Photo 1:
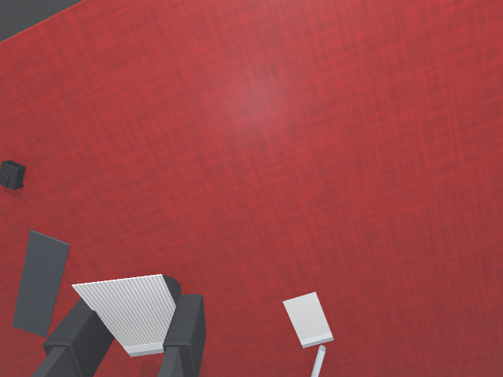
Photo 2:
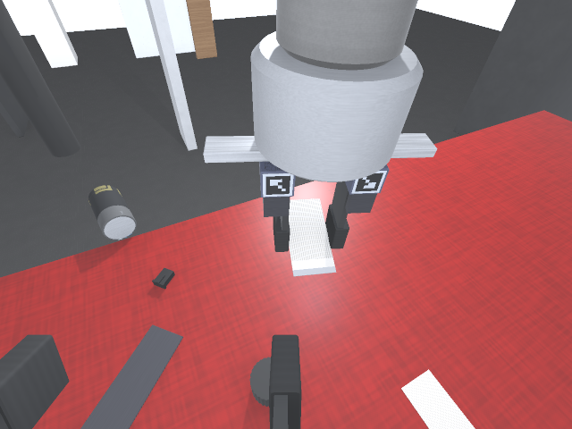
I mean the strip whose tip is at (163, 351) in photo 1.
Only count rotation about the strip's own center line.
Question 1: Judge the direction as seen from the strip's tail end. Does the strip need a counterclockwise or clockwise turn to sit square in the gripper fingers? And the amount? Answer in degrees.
clockwise, 6°
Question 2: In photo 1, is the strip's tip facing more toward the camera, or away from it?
away
